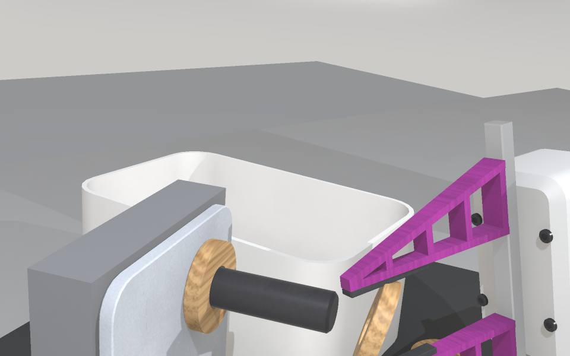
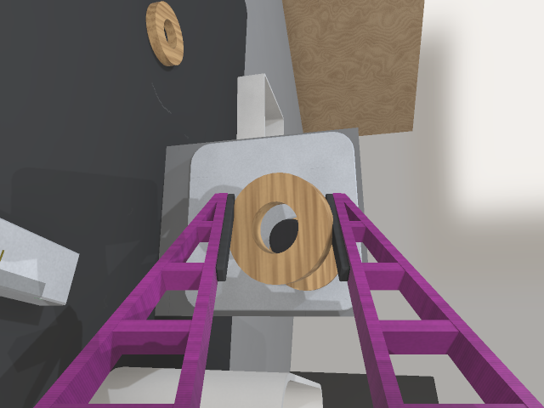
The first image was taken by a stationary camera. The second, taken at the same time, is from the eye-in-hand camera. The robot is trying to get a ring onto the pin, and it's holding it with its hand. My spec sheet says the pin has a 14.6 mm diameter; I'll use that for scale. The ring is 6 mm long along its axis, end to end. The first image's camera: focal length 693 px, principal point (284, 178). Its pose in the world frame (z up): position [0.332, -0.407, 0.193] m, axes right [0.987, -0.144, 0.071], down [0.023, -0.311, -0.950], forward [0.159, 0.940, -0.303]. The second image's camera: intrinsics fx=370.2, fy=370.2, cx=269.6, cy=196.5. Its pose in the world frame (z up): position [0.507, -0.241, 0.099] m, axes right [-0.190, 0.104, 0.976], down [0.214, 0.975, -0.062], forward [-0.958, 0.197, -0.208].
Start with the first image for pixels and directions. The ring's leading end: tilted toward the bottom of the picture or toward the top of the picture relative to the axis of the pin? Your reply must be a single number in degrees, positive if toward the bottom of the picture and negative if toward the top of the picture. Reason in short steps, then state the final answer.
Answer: Leading end at (367, 323)
10 mm back along its center line: (395, 334)
If it were straight, that would be at (396, 329)
The difference has a component of 5.5 px toward the bottom of the picture
At about 3.06 px/mm, that's 5.5 / 3.06 = 1.8 mm
Its back end leans asin(1.8 / 10) = 10° that way, so its leading end points toward the top of the picture
Answer: -10

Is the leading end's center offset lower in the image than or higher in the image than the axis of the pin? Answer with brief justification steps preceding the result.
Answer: Leading end at (367, 323), pin at (333, 312)
Gap along the axis ≈ 12.0 mm
Pushed straight on, it lands at (332, 315)
Its miss has a component of 2.4 px toward the bottom of the picture
Scale that way ≈ 2.97 px/mm
Offset = 2.4 / 2.97 = 0.8 mm
Answer: lower

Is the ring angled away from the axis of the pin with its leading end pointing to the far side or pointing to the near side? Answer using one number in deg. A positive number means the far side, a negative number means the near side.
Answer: -11

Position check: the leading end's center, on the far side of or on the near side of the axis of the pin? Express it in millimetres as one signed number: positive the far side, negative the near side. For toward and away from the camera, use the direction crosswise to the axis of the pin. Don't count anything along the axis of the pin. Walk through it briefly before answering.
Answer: The first image: leading end at (367, 323), pin at (333, 312)
The second image: leading end at (282, 228), pin at (289, 239)
Let g be the gap along the axis, d the offset away from the first image's camera, and s the offset downward in the first image
s ≈ 0.8 mm
In the first image it looks 11.6 mm out along the axis: 0.98 g + 0.18 d = 11.6
In the second image it looks -1.1 mm across the axis (down is positive): 0.98 d + 0.22 s = -1.1
Solving: g = 12.1 mm, d = -1.3 mm
Answer: -1.3
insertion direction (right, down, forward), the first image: [-0.95, -0.16, 0.28]
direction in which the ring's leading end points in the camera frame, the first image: [-0.92, -0.37, 0.13]
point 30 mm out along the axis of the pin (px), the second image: (270, 223)
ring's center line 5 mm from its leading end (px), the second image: (275, 227)
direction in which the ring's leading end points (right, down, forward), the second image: [0.45, 0.15, 0.88]
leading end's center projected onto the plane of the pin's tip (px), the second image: (288, 234)

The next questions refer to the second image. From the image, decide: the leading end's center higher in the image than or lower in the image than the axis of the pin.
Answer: higher

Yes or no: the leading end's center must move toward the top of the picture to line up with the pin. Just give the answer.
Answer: no

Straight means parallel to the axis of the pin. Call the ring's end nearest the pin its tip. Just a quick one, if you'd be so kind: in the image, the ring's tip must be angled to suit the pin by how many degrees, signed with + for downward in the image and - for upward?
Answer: +4°

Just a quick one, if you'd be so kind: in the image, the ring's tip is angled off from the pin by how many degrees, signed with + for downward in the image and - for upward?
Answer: -4°
